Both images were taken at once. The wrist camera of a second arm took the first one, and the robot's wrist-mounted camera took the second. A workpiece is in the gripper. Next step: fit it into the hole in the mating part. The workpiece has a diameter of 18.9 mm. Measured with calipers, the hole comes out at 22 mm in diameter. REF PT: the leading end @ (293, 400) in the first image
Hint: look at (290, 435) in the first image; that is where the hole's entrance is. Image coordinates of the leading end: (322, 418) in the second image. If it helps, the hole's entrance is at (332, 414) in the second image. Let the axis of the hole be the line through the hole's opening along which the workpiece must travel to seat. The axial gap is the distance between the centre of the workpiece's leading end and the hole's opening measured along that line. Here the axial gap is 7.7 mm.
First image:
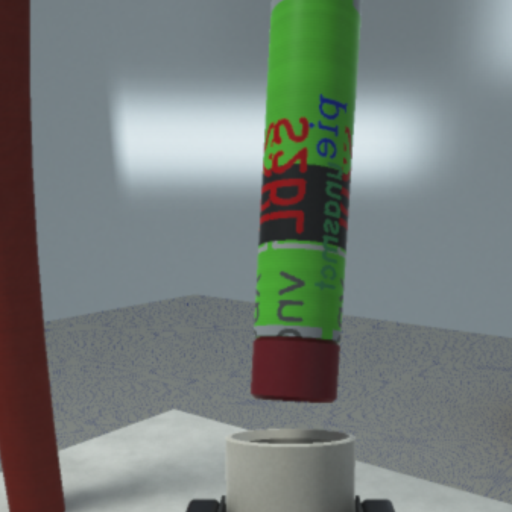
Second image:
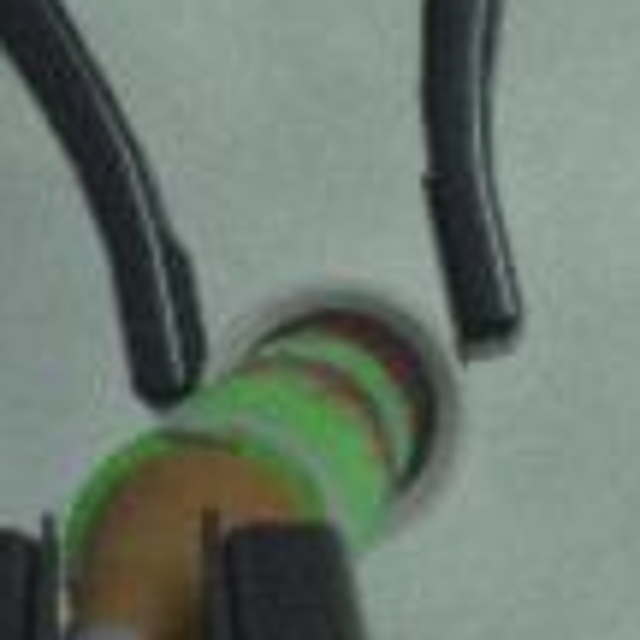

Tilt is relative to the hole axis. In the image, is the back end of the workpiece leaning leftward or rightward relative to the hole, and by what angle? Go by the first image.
Rightward, 3°
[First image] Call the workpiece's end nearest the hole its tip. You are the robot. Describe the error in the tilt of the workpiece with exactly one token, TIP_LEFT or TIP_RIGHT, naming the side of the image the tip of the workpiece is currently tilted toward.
TIP_LEFT
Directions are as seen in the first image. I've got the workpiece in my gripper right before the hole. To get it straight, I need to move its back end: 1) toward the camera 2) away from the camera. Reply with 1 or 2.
1
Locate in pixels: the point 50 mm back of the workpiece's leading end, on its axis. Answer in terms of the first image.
(307, 167)
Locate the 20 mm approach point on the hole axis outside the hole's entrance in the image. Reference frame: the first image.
(290, 344)
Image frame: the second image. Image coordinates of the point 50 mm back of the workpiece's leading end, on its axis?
(265, 488)
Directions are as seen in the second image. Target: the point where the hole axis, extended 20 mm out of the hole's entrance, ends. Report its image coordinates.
(323, 425)
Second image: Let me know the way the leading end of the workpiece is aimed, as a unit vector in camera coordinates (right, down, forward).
[0.20, -0.04, 0.98]
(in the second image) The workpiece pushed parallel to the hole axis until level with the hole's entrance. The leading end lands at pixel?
(325, 414)
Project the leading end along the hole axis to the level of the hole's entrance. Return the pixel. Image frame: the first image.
(293, 435)
